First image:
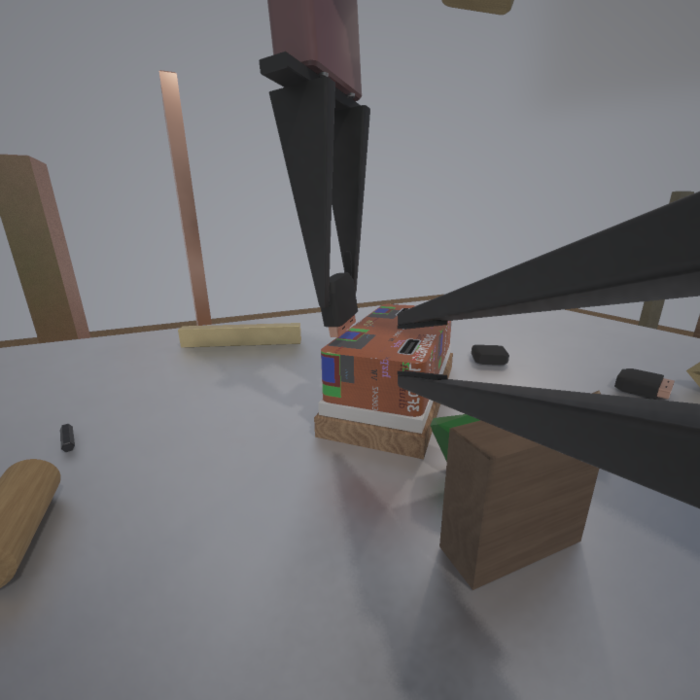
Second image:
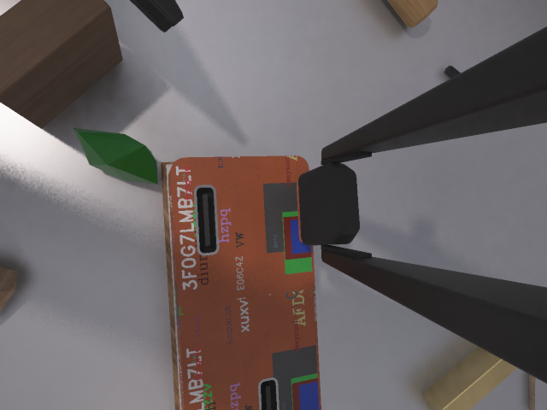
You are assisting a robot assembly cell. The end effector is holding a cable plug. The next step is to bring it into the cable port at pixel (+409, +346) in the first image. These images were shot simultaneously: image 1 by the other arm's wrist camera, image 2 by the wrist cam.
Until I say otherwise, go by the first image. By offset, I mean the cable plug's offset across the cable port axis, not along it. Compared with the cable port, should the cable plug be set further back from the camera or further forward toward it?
Further forward
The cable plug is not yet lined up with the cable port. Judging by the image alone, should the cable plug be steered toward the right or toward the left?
Toward the right
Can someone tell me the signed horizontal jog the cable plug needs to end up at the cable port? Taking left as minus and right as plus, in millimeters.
+43.4 mm
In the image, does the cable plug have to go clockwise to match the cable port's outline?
No.
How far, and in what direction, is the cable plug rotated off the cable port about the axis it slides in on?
3 degrees clockwise
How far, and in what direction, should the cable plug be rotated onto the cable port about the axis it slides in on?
3 degrees counterclockwise
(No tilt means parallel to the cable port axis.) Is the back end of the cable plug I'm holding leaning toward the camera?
Yes.
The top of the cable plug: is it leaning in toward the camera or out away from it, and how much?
In toward the camera, 5 degrees
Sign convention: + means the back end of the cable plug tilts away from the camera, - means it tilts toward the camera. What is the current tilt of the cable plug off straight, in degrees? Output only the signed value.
-5
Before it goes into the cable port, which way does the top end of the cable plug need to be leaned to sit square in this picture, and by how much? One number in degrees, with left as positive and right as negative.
-8°
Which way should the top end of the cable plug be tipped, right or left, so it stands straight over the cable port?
It should be tipped right.
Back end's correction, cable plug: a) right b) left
a
